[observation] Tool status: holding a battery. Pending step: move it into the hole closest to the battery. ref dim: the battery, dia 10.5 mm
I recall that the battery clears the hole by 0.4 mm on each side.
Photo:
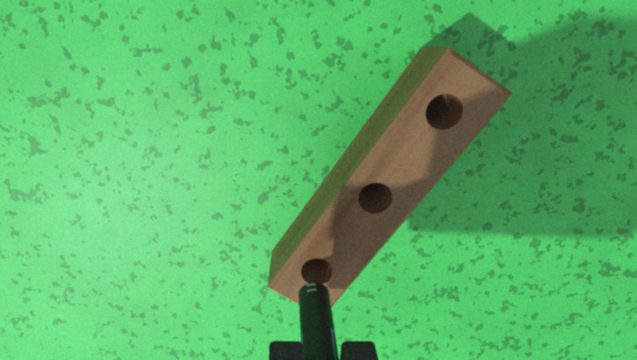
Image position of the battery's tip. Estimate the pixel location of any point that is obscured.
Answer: [313, 293]
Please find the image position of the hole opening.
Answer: [316, 271]
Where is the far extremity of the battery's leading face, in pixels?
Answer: [314, 303]
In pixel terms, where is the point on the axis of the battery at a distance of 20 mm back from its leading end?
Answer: [319, 346]
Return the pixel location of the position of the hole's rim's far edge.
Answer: [317, 285]
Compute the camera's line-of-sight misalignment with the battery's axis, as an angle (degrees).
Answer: 47°
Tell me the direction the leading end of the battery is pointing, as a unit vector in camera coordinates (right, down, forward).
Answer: [0.00, -0.44, 0.90]
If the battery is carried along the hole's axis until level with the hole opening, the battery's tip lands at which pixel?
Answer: [312, 277]
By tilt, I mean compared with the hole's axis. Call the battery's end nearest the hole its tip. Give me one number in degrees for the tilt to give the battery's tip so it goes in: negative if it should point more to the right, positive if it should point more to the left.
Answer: -2°
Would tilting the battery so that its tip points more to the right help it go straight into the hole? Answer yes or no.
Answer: yes
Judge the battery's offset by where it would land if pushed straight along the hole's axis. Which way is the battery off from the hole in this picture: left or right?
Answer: left
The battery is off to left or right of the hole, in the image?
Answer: Left
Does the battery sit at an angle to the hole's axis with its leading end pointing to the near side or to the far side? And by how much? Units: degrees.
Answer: Near side, 9°
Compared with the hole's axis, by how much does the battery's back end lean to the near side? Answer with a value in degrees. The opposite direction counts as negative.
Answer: -9
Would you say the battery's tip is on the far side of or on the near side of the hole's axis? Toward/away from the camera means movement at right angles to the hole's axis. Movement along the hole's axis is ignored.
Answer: Far side
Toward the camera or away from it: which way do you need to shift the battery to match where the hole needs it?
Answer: Toward
